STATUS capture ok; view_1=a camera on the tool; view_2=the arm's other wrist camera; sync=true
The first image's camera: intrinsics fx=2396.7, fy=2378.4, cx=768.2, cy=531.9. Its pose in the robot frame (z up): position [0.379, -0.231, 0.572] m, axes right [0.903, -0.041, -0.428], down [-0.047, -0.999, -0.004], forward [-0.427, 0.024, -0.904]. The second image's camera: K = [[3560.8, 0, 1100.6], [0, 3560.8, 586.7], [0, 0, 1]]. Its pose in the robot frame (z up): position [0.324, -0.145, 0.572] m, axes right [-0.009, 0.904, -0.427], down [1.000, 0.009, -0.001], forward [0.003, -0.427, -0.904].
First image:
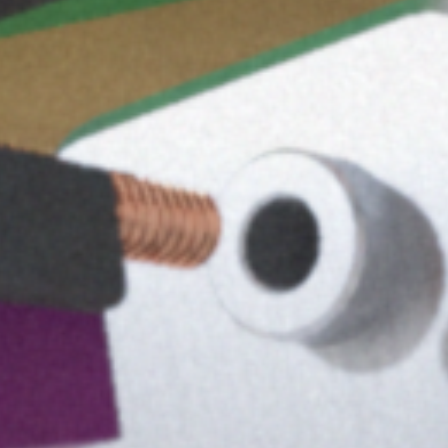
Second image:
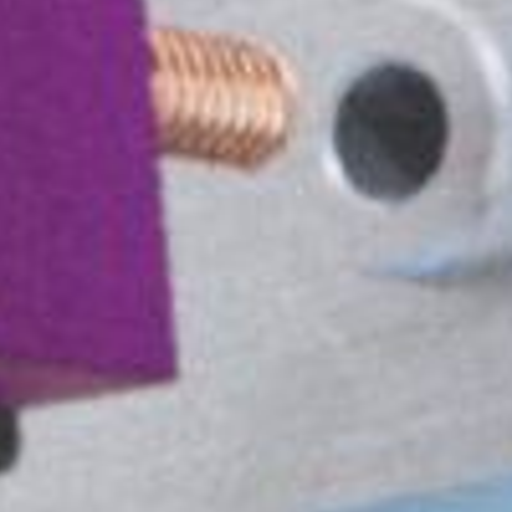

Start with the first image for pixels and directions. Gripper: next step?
It's lined up and straight, so push it straight in.
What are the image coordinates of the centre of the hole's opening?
(279,243)
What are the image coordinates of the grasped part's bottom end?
(191,228)
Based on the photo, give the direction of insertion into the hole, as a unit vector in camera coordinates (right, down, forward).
[0.43, 0.00, 0.90]
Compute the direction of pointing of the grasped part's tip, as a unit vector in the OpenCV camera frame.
[0.43, 0.01, 0.90]
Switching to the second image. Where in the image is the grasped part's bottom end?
(249,109)
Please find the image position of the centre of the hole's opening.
(384,132)
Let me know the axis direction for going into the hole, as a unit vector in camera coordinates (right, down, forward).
[0.43, 0.00, 0.90]
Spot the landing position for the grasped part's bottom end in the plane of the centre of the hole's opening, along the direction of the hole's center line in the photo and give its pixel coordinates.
(382,135)
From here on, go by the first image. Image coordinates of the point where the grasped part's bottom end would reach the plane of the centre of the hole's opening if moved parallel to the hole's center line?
(280,245)
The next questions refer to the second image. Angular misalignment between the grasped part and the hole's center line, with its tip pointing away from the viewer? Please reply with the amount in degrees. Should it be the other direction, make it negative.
0
